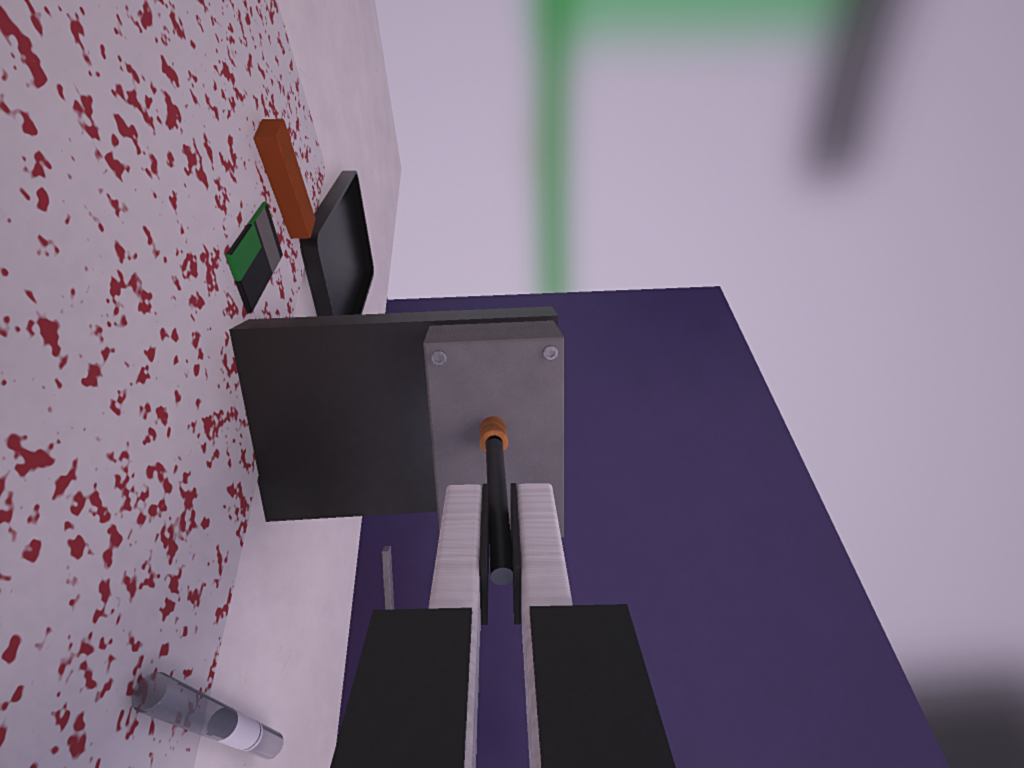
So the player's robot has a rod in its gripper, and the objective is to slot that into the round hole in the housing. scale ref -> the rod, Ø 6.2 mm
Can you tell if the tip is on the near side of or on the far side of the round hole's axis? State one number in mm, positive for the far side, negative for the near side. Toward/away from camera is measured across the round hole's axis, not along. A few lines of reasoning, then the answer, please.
Tip at (494, 445), round hole at (494, 443)
Gap along the axis ≈ 6.6 mm
Pushed straight in, it lands at (493, 438)
Its miss has a component of 5.0 px to the near side
Scale that way ≈ 2.46 px/mm
Offset = 5.0 / 2.46 = 2.0 mm
Answer: -2.0
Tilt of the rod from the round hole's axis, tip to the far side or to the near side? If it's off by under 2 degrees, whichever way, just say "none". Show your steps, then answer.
If it were straight, the rod would be seen about 25° from end-on
It's seen about 34° from end-on
Its rear end leans 34 - 25 = 9° to the far side, so its tip points to the near side
Answer: near side
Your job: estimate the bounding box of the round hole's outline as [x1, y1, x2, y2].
[485, 435, 502, 451]
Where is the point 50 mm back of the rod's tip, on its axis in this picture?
(500, 546)
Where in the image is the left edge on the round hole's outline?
(485, 444)
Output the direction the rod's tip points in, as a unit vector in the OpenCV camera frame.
[-0.06, -0.46, 0.89]
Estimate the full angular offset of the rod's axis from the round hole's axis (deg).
9 degrees
